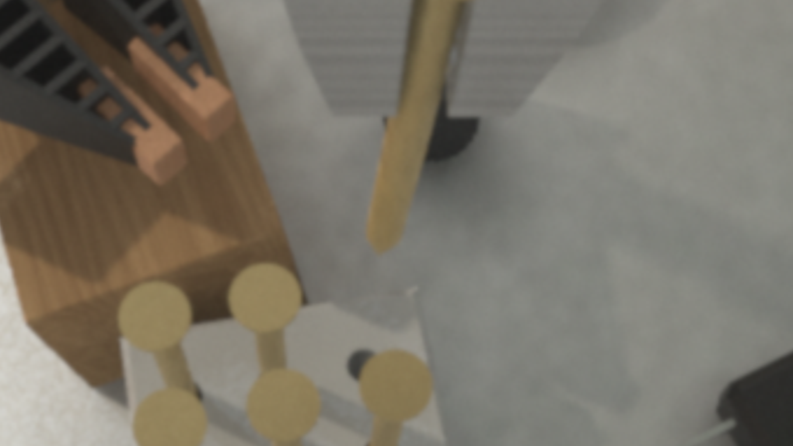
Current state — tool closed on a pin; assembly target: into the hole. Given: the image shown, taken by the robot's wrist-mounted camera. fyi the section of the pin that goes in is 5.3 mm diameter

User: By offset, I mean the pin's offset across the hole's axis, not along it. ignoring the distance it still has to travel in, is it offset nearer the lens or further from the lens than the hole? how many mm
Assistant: nearer the lens, 3 mm
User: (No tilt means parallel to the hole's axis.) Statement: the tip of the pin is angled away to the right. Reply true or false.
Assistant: false
